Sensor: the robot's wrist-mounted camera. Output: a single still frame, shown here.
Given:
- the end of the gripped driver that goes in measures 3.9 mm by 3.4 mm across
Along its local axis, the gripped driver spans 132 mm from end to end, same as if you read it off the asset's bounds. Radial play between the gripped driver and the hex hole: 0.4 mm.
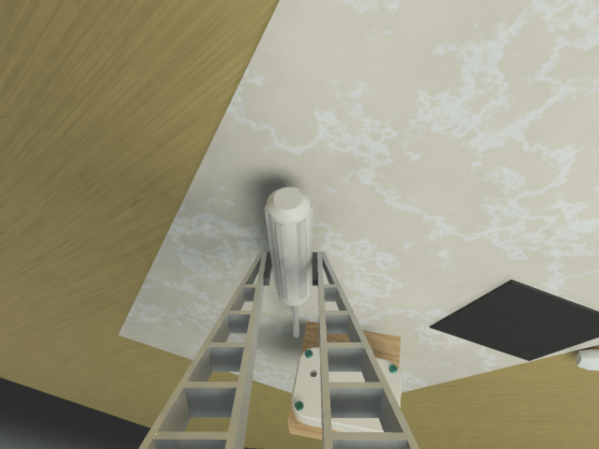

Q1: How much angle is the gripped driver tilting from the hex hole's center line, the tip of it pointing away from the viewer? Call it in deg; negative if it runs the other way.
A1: 0
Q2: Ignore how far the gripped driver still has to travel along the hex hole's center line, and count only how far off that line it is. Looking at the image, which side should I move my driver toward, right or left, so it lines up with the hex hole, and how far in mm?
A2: Right, 9.7 mm
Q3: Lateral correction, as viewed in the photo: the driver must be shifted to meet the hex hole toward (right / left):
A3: Right
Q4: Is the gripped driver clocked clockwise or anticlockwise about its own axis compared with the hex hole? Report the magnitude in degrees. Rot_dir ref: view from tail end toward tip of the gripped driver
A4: Unclear from this view: probably between 10° clockwise and 26° anticlockwise. I'd look again from closer, or from another side.
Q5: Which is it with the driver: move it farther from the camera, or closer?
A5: Move it closer to the camera, 23.5 mm.
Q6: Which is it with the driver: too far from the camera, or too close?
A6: Too far from the camera, 23.5 mm.
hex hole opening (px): (313, 373)
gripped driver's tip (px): (296, 334)
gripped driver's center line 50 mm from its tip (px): (294, 298)
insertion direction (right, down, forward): [0.01, 0.59, 0.80]
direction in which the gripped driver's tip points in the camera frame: [0.01, 0.59, 0.80]
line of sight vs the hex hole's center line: 17°
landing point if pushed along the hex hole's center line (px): (296, 336)
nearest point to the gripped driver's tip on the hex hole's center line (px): (313, 372)
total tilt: 0°
